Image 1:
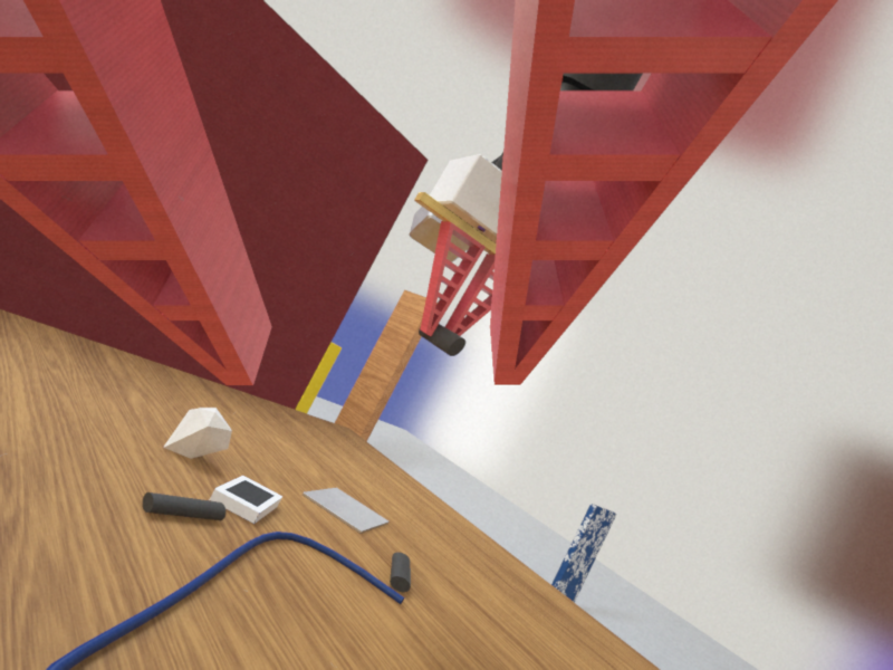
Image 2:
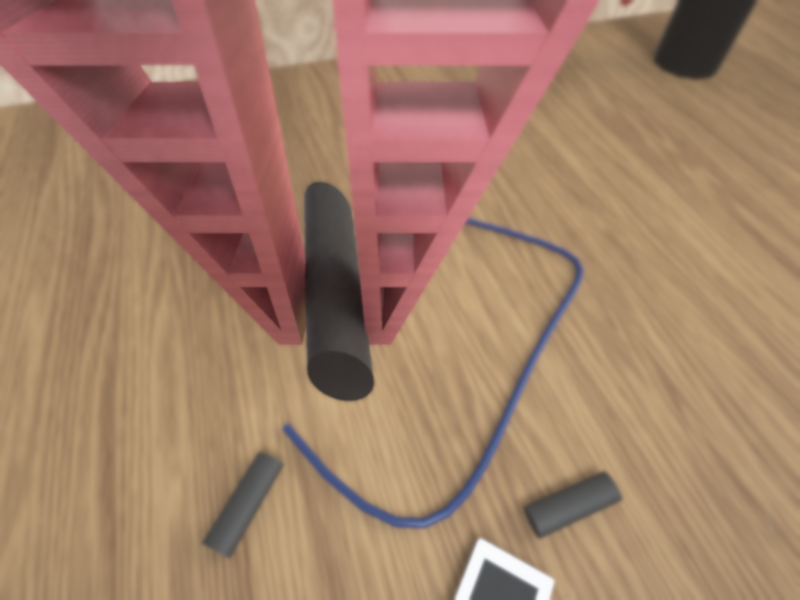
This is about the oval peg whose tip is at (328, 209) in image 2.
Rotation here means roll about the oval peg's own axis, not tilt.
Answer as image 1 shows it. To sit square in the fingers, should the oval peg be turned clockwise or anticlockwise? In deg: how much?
Anticlockwise, 19°
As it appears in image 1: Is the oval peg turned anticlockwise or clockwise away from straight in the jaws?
Clockwise
